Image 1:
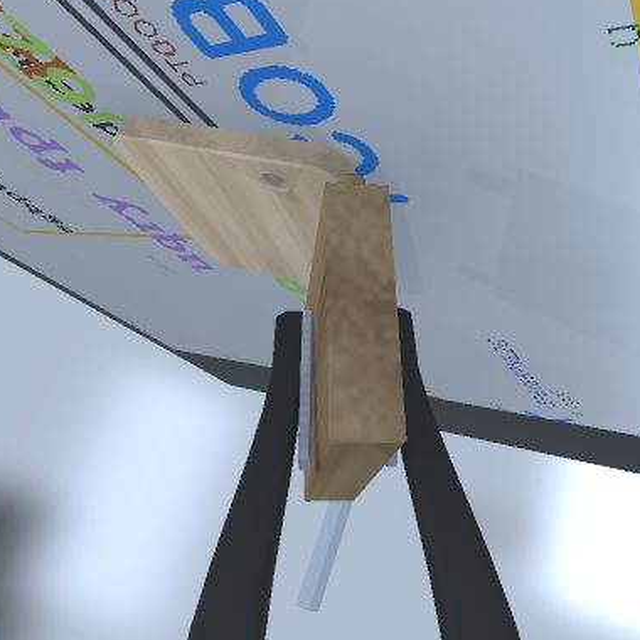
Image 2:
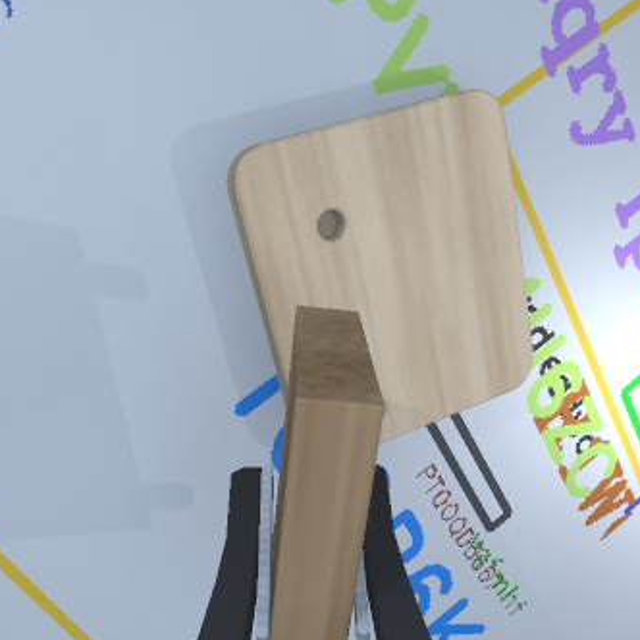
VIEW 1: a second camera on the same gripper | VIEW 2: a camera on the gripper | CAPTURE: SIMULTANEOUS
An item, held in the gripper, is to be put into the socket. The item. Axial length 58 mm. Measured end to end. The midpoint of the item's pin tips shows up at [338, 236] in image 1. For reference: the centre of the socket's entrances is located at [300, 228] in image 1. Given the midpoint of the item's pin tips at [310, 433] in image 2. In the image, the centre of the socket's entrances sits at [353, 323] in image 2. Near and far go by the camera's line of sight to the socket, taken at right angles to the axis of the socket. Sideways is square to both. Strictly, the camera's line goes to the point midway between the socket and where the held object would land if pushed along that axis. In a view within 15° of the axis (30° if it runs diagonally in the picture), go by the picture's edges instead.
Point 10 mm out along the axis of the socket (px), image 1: [288, 258]
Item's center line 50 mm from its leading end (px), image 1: [343, 437]
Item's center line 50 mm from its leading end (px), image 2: [315, 555]
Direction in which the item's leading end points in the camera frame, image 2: [-0.03, -0.40, 0.92]
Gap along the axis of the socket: 9.2 mm
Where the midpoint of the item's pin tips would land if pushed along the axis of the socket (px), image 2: [297, 421]
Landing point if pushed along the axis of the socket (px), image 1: [350, 205]

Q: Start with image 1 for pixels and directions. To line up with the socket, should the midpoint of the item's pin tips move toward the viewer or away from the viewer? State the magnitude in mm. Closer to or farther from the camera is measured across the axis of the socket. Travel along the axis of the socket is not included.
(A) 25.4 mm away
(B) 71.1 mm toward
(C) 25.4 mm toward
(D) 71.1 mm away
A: A

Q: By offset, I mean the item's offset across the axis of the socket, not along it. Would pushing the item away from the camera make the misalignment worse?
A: No

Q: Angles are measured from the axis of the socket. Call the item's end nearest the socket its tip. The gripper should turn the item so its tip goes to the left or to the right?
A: So the tip goes to the right.

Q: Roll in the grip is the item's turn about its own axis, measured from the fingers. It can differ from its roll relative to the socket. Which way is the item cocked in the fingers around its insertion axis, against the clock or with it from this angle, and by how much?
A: With the clock, 7°

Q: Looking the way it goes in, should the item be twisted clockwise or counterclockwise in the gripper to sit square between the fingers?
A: It should be twisted counterclockwise in the gripper.

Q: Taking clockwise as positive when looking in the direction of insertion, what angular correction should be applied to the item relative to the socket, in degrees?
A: -19°

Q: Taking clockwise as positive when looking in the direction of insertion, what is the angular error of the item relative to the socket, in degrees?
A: 19°

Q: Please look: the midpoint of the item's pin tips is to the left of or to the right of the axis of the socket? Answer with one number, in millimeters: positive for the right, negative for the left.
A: 10.3

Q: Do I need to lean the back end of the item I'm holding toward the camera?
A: No.

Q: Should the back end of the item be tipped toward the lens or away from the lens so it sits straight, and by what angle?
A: Away from the lens, 10°
